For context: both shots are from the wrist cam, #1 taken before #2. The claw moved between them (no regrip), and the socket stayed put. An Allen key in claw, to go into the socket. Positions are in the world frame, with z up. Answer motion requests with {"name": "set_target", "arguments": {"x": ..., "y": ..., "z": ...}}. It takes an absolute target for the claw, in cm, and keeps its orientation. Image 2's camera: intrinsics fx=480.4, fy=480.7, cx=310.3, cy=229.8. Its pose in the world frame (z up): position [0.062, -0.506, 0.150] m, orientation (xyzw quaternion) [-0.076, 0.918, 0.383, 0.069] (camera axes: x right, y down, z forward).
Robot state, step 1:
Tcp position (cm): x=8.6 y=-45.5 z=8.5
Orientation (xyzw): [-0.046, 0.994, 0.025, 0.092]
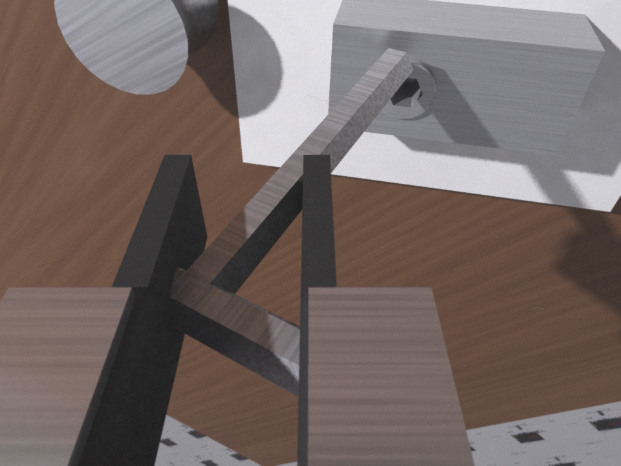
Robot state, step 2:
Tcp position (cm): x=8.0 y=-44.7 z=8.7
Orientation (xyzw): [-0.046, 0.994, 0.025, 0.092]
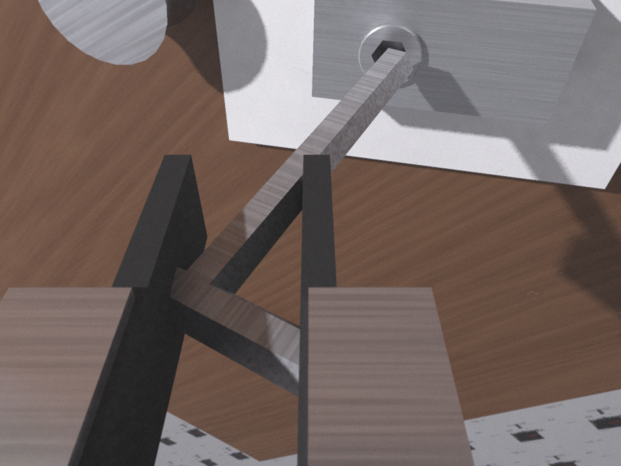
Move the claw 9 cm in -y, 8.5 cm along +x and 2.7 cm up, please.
{"name": "set_target", "arguments": {"x": 16.5, "y": -53.7, "z": 11.4}}

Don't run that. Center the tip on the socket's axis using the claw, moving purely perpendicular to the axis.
{"name": "set_target", "arguments": {"x": 8.2, "y": -44.6, "z": 8.7}}

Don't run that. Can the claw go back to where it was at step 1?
{"name": "set_target", "arguments": {"x": 8.6, "y": -45.5, "z": 8.5}}
